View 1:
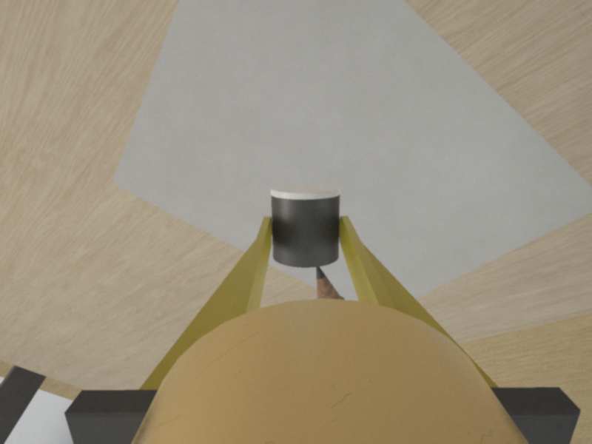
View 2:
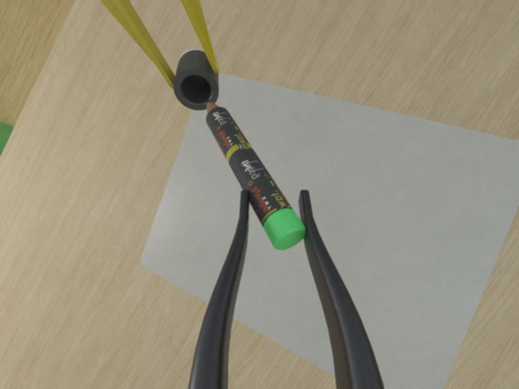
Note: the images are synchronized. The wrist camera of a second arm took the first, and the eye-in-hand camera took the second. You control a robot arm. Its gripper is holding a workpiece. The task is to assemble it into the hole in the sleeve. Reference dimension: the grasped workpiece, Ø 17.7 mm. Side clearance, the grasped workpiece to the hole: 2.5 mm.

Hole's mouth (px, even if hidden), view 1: [305, 255]
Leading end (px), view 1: [317, 266]
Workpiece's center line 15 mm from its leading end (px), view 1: [325, 289]
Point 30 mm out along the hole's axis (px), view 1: [306, 308]
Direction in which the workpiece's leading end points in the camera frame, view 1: [-0.31, -0.90, -0.32]
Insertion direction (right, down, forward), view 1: [-0.01, -0.97, -0.23]
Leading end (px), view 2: [207, 100]
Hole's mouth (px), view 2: [196, 90]
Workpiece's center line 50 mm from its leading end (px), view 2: [230, 138]
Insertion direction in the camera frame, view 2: [-0.11, -0.77, 0.63]
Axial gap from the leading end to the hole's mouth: 9 mm
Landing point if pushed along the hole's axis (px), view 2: [207, 94]
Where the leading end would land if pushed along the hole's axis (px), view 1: [317, 251]

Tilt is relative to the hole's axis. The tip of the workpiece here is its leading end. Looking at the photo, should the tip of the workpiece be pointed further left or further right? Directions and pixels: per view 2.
It should be pointed further right.

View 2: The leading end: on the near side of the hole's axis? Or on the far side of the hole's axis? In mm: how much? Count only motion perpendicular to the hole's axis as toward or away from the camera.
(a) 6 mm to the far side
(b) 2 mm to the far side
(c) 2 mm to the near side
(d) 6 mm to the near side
b

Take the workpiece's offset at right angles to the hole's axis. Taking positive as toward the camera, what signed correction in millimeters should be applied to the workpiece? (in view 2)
+2 mm

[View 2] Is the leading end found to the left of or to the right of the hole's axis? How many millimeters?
Right, 9 mm
